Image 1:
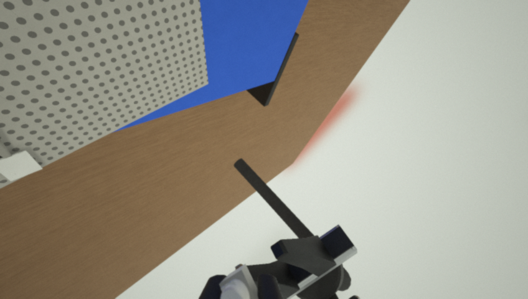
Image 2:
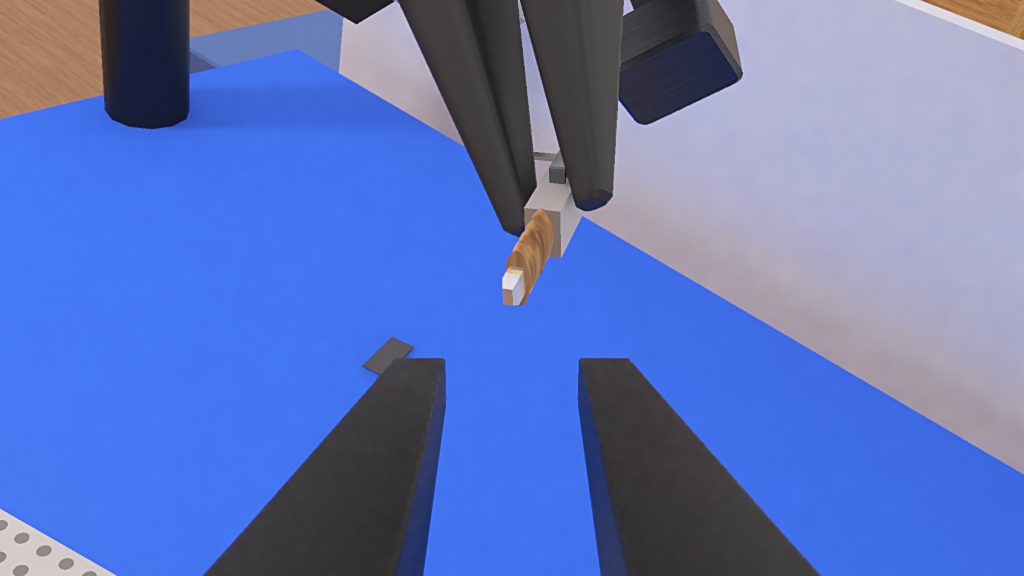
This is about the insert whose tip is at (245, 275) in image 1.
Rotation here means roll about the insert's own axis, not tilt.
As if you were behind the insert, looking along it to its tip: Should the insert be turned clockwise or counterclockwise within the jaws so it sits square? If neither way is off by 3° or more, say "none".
clockwise
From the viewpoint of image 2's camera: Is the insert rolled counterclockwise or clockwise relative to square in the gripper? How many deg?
clockwise, 29°
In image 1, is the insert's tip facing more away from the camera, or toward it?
away
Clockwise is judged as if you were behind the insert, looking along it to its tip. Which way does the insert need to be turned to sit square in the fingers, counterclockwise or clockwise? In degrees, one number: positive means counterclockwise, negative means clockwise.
-29
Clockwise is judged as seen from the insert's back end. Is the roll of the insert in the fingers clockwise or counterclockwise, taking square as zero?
counterclockwise
